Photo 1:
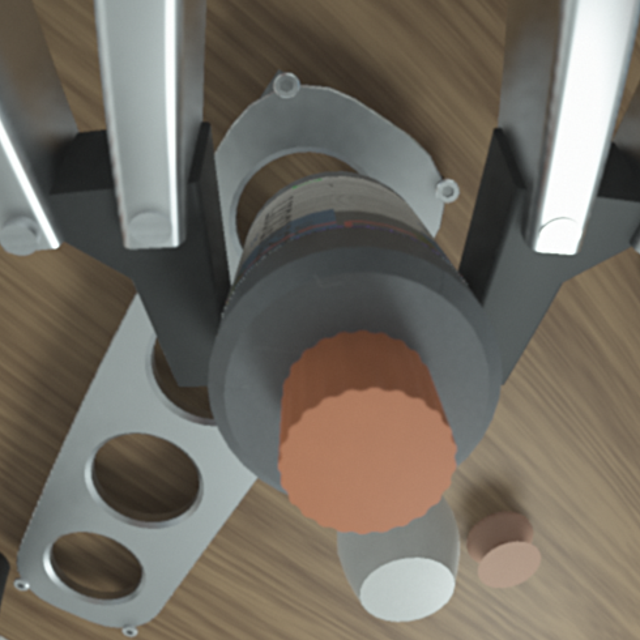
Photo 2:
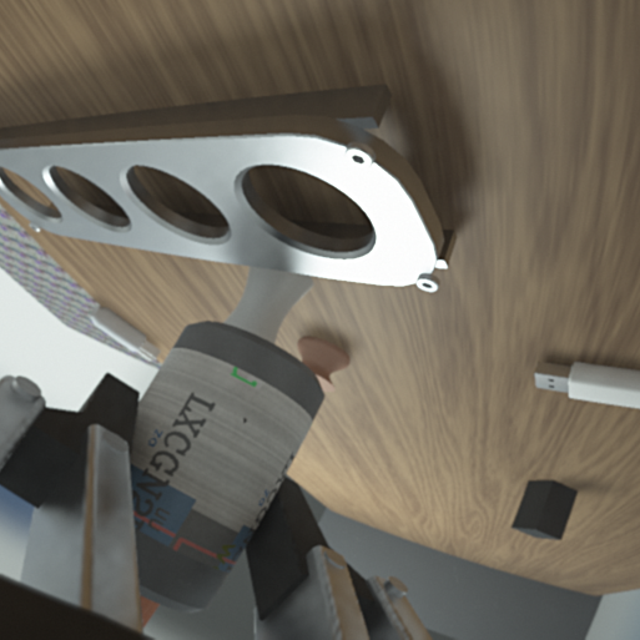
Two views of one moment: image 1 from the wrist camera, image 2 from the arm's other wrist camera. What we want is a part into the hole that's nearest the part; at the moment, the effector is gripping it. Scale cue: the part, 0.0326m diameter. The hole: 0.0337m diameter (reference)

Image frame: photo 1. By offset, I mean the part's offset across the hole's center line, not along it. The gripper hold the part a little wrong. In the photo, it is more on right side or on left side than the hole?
Right side

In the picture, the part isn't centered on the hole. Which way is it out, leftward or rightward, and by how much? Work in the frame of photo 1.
Rightward, 5 mm

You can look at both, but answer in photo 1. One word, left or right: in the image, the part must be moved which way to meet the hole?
left

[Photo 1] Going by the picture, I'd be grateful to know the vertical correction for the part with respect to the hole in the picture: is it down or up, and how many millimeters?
Down, 3 mm
